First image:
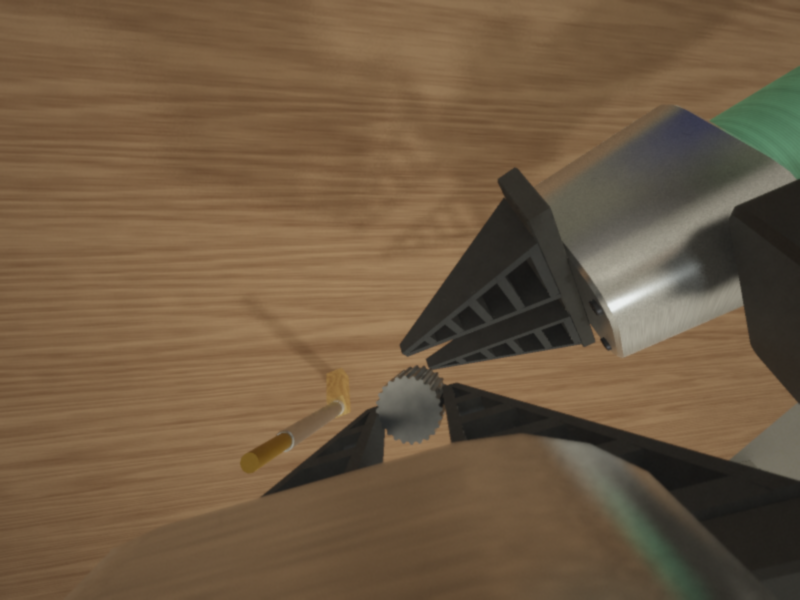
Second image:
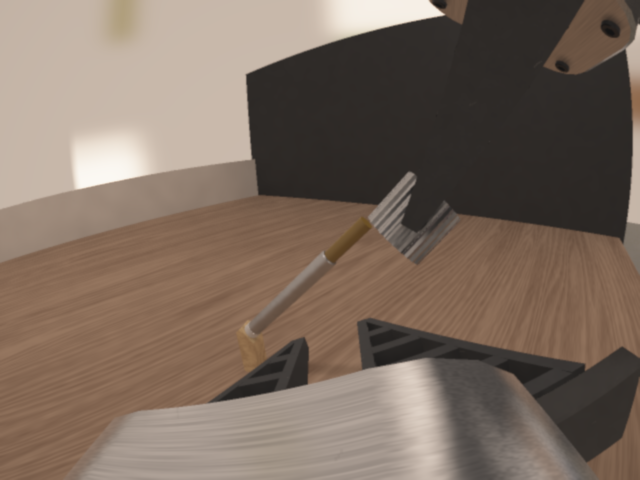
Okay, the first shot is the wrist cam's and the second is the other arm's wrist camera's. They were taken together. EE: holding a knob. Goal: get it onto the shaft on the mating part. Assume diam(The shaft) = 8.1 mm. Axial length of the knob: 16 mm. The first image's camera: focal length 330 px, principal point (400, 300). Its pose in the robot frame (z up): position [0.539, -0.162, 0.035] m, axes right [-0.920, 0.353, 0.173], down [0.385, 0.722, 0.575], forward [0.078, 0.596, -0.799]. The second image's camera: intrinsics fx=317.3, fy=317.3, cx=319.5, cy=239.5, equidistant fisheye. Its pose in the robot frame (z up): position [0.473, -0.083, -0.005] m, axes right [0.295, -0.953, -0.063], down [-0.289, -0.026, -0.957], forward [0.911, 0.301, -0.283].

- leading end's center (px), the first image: (419, 394)
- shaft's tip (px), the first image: (249, 462)
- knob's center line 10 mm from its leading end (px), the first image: (413, 403)
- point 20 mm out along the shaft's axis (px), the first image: (215, 484)
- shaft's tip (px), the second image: (366, 222)
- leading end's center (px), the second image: (393, 240)
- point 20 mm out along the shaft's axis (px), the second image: (393, 195)
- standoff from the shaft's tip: 24.6 mm
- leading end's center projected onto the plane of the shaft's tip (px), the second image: (332, 294)
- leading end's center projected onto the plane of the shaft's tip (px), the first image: (424, 383)
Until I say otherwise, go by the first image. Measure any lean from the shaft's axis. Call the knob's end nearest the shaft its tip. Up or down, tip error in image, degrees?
Up 6°
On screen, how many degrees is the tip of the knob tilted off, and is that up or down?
6°, up
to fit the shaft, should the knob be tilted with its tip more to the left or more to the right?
left
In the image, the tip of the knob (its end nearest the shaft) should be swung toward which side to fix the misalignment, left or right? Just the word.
left
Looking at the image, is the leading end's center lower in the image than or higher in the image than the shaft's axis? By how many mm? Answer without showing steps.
32.6 mm higher
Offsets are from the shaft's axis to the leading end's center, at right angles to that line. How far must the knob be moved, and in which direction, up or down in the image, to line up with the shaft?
32.6 mm down
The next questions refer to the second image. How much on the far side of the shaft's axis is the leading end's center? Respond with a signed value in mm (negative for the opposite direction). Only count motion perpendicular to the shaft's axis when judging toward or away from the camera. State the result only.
-77.6
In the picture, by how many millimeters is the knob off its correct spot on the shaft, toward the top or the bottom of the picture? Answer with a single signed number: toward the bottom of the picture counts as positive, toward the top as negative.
+11.1 mm
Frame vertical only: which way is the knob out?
Toward the bottom
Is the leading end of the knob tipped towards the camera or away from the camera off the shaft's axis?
towards
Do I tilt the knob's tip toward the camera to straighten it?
No.
